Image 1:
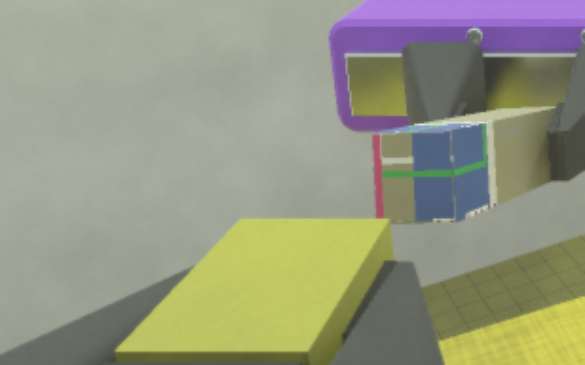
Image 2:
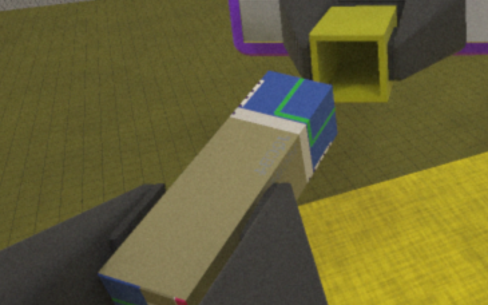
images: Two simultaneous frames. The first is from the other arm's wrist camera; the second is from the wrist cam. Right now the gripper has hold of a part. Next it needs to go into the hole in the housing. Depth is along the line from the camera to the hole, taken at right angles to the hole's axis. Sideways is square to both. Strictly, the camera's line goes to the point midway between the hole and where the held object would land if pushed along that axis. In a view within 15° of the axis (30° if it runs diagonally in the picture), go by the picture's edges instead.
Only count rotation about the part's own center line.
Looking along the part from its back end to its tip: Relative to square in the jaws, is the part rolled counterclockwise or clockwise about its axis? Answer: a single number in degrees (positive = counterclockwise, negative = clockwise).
-3.6
